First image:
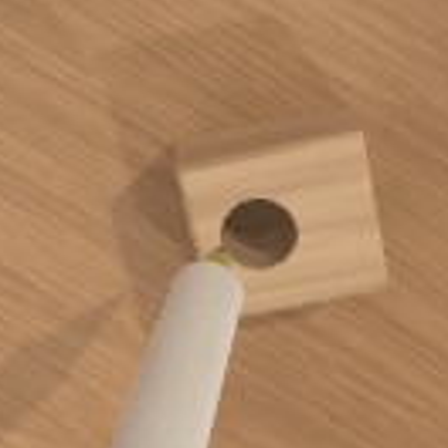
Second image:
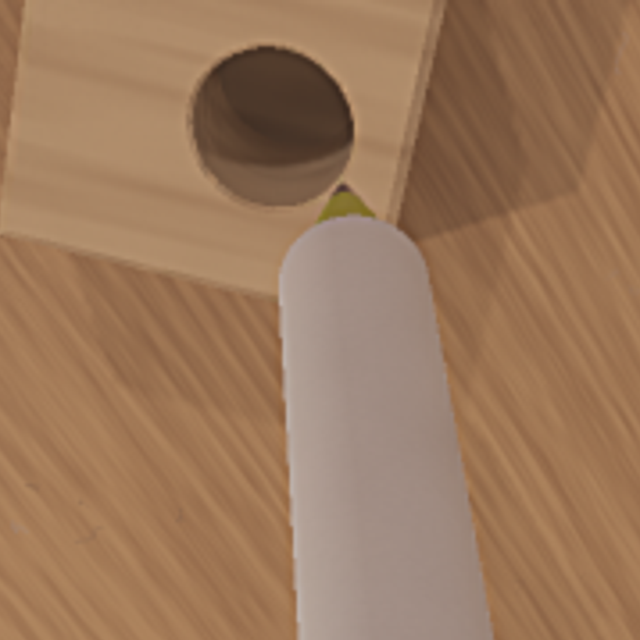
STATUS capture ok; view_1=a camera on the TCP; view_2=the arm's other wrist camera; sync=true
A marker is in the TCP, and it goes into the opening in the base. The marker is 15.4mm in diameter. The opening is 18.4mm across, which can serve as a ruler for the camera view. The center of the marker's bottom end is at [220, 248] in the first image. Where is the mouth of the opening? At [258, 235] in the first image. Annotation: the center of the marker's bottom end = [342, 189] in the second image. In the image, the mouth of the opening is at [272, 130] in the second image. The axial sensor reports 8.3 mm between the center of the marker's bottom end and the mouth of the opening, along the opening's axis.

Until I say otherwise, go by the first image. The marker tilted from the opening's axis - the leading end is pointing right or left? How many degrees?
right, 8°
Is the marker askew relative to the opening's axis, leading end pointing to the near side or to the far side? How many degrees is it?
0°
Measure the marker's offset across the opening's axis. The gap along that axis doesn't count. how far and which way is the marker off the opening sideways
9.3 mm left
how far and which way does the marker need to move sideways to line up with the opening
9.3 mm right
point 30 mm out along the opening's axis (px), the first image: [265, 283]
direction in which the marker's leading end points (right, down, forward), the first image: [0.14, -0.58, 0.80]
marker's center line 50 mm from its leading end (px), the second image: [366, 393]
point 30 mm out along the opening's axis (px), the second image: [240, 223]
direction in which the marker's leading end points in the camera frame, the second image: [-0.13, -0.61, 0.78]
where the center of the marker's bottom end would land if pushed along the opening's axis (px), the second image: [349, 164]
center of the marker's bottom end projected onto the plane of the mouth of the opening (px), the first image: [220, 236]
